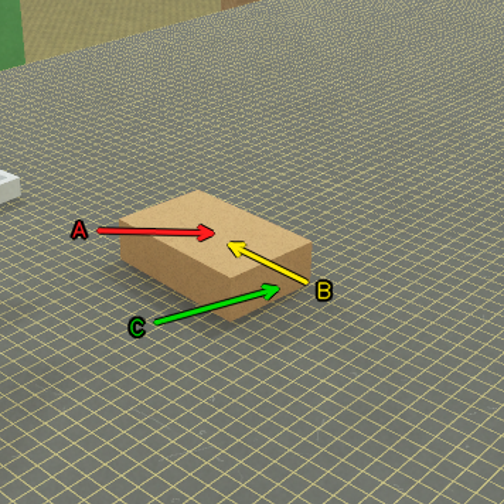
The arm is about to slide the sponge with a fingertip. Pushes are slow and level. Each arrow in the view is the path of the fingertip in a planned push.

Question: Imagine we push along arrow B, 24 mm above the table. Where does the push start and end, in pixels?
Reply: From (306, 282) to (230, 244)

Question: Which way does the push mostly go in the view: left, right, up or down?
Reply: left

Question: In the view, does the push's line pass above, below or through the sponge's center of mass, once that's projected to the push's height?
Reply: Through it

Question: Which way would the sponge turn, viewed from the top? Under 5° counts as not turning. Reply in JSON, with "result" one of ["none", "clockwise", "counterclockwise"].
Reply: {"result": "none"}
